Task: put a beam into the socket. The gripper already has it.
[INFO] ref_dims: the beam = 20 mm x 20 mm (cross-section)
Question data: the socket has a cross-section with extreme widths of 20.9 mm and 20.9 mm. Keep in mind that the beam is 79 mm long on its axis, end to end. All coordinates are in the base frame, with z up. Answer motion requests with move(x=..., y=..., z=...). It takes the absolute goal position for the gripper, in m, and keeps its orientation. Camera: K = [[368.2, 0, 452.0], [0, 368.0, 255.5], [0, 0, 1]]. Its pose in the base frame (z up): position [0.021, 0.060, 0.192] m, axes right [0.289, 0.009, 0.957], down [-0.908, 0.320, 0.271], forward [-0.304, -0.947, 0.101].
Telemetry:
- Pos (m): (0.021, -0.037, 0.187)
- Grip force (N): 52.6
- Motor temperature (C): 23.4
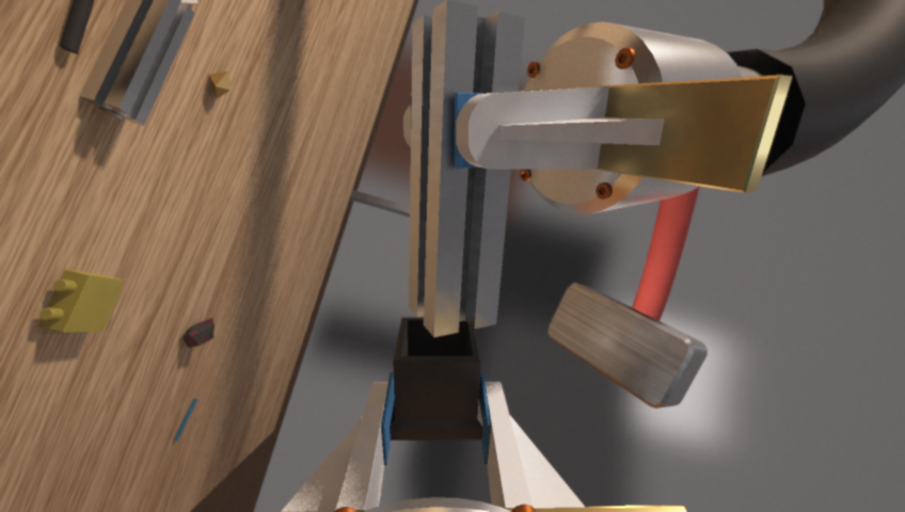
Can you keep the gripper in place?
move(x=0.021, y=-0.037, z=0.187)

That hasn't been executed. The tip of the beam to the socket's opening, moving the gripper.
move(x=0.012, y=-0.038, z=0.185)
